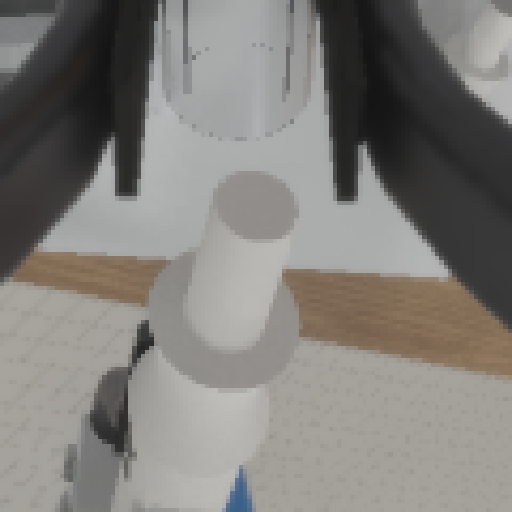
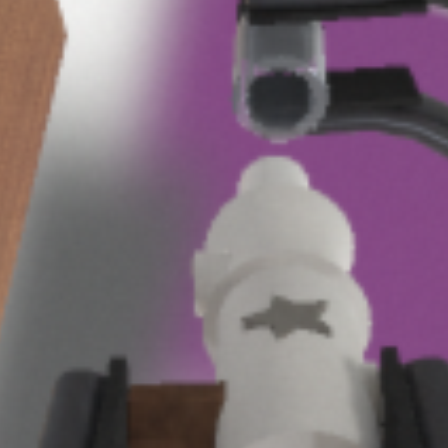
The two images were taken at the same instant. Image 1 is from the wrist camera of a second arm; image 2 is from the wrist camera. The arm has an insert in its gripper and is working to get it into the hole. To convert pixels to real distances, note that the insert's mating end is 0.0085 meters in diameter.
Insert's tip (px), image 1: (256, 204)
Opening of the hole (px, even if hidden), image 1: (237, 81)
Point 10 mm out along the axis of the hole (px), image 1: (236, 156)
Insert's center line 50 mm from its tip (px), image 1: (175, 476)
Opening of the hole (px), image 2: (279, 101)
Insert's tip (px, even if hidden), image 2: (273, 187)
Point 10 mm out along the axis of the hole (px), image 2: (279, 139)
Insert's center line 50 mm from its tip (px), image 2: (295, 428)
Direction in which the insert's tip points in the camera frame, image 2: [-0.01, -0.48, 0.88]
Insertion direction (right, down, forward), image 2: [0.02, -0.62, 0.78]
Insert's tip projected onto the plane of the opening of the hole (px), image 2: (274, 114)
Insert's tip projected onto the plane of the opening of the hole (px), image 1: (259, 76)
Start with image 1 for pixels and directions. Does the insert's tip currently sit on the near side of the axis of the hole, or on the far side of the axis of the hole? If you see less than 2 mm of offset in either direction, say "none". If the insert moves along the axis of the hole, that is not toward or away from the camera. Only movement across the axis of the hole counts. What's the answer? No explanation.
none
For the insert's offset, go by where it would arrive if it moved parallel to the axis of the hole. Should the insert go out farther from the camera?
No
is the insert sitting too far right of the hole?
yes
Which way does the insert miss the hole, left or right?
right
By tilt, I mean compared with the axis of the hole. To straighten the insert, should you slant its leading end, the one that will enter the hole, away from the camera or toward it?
toward
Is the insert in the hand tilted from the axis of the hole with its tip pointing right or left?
Right
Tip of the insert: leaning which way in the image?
Right
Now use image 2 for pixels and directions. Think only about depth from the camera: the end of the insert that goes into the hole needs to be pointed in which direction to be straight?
Toward the camera
